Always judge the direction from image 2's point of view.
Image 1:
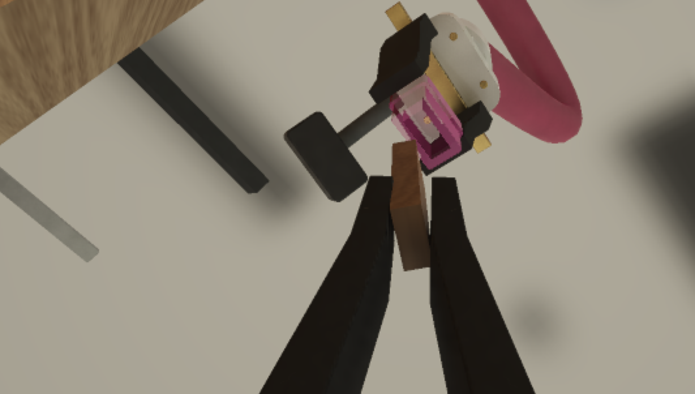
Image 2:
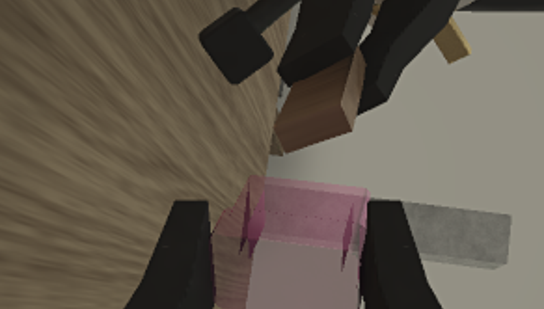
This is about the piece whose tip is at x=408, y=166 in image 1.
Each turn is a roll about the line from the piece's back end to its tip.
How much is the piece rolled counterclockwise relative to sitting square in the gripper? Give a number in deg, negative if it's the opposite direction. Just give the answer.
-11

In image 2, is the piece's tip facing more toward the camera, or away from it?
toward
